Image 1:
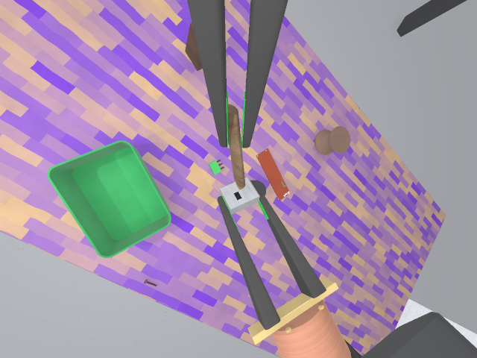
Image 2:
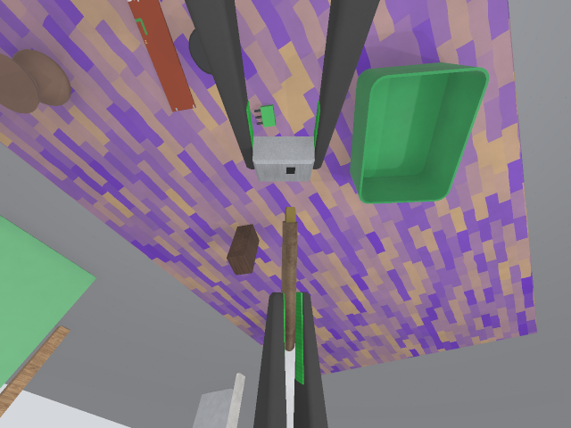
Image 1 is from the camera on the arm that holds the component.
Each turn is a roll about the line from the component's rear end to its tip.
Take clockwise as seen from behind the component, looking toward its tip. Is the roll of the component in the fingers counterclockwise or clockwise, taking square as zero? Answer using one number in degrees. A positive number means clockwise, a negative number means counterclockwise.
-21.8
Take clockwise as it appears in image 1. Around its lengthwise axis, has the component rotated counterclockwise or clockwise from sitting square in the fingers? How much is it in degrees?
Counterclockwise, 21.8 deg
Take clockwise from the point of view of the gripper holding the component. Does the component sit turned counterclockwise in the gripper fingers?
Yes
